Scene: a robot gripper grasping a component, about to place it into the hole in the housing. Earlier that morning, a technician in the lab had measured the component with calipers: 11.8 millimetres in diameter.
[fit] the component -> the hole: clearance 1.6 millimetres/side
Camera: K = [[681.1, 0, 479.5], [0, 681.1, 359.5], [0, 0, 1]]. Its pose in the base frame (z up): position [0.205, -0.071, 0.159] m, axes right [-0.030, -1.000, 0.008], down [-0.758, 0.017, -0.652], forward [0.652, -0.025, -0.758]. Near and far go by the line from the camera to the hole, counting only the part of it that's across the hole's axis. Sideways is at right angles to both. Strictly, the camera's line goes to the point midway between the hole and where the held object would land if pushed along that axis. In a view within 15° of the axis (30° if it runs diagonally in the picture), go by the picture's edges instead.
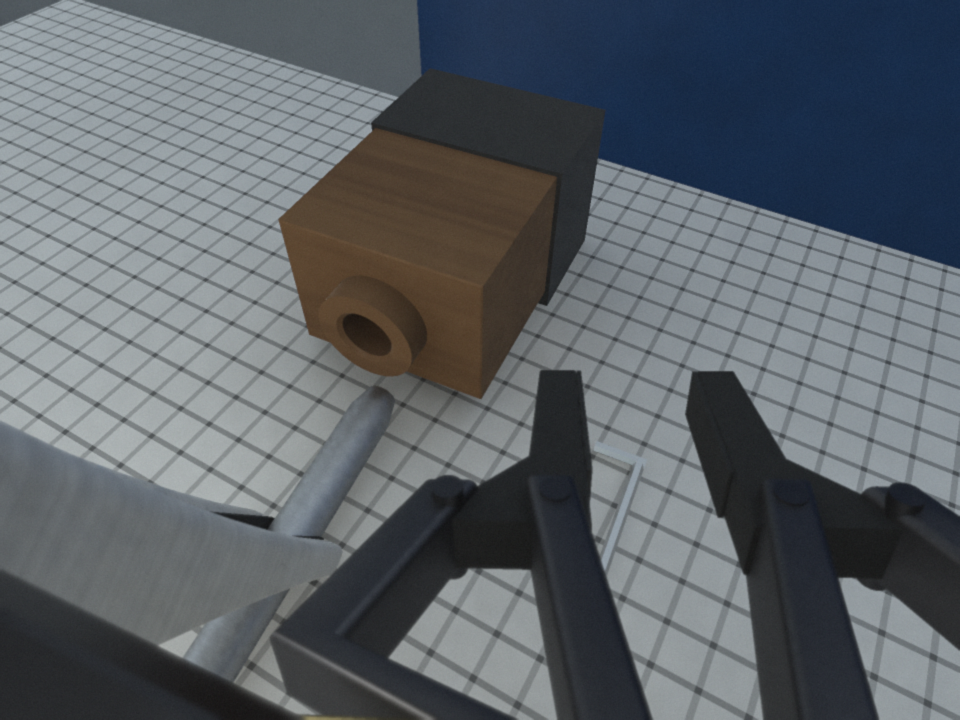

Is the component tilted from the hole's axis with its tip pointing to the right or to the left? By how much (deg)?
Left, 3 deg
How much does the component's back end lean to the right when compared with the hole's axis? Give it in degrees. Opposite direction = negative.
3
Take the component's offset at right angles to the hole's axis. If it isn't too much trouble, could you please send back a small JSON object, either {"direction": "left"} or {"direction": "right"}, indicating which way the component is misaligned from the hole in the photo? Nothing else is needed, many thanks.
{"direction": "right"}
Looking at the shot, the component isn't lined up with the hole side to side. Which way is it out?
Right
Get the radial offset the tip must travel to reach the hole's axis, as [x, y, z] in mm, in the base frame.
[2.4, 4.8, 17.4]
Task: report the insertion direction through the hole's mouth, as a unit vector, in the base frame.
[0.89, -0.45, 0.00]
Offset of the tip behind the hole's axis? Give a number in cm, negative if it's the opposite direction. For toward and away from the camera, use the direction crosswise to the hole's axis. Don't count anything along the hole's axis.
1.28
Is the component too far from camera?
Yes
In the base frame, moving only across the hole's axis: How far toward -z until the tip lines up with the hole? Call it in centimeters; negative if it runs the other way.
-1.74
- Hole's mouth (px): (364, 338)
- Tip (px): (381, 395)
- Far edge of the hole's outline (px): (356, 350)
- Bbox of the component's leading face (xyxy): [368, 385, 395, 405]
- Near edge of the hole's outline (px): (373, 325)
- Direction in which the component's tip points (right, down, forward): [0.38, -0.71, 0.59]
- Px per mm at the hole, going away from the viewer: 2.0
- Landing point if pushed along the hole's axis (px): (388, 386)
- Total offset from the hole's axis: 1.82 cm
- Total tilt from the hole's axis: 3 deg
